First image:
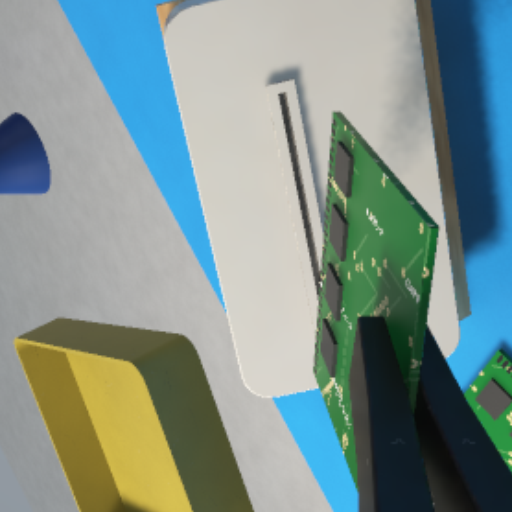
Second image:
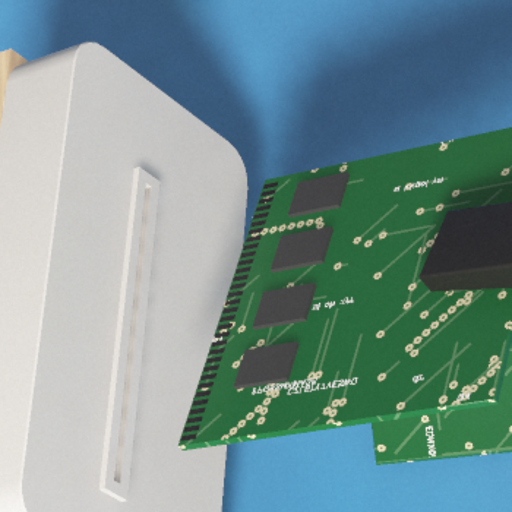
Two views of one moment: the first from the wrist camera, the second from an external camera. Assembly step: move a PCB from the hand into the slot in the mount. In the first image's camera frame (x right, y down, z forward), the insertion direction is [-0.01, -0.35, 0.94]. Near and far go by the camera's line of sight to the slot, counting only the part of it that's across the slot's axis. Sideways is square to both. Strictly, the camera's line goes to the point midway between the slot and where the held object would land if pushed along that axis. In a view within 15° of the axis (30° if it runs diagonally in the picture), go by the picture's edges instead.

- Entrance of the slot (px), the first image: x=306, y=218
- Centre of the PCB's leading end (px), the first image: x=325, y=249
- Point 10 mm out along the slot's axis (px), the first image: x=312, y=231
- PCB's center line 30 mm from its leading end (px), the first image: x=355, y=307
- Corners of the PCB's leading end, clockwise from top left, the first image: x=332, y=116, x=339, y=116, x=319, y=366, x=313, y=366
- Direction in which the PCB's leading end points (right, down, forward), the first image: [-0.05, -0.40, 0.91]
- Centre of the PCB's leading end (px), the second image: x=224, y=309
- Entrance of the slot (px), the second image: x=133, y=328
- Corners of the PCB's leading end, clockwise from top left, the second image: x=262, y=184, x=266, y=189, x=183, y=445, x=178, y=440
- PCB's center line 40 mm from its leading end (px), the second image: x=398, y=277
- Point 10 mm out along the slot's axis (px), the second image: x=173, y=317
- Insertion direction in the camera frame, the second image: [-0.84, 0.24, 0.48]
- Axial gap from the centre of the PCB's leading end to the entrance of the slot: 21.8 mm
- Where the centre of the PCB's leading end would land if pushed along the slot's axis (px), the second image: x=136, y=333
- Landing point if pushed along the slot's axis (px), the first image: x=310, y=220
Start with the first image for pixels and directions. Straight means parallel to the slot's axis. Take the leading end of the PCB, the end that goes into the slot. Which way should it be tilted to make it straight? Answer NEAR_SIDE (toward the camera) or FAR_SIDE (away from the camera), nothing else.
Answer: FAR_SIDE
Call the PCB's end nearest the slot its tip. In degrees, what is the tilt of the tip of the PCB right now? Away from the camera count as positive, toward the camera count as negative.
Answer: -4.0°
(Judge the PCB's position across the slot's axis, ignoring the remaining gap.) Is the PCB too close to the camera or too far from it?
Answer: Too far
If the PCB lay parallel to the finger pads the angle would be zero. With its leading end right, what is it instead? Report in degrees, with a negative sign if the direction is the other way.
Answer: -2.7
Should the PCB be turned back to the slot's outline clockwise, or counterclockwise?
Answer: counterclockwise
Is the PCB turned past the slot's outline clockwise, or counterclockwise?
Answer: clockwise
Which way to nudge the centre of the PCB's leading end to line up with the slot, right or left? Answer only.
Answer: Left
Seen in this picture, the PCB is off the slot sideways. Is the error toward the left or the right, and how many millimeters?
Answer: Toward the right, 0.8 mm
